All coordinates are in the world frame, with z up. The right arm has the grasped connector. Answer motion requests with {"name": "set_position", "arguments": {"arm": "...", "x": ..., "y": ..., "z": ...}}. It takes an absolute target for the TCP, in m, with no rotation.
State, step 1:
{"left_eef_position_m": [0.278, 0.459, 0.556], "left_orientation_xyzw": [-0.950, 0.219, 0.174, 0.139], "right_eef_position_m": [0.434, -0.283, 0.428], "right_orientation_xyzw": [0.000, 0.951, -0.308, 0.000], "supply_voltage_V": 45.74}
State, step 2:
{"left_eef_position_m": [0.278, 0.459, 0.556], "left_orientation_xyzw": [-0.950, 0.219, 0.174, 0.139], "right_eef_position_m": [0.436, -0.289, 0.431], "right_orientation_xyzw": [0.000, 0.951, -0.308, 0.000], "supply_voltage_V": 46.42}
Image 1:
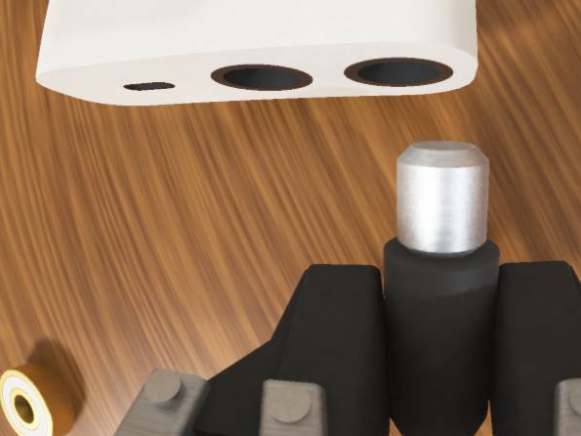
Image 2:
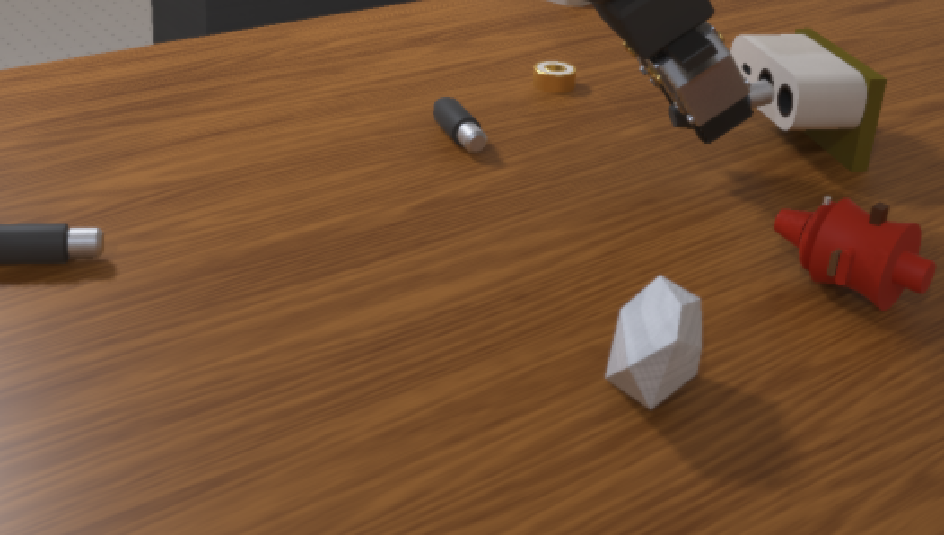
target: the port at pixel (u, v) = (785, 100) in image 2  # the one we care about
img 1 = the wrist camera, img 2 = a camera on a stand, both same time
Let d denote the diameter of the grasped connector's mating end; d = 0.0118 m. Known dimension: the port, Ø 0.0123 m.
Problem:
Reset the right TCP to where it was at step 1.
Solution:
{"name": "set_position", "arguments": {"arm": "right", "x": 0.434, "y": -0.283, "z": 0.428}}
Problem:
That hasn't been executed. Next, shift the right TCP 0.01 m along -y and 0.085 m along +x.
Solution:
{"name": "set_position", "arguments": {"arm": "right", "x": 0.521, "y": -0.299, "z": 0.431}}
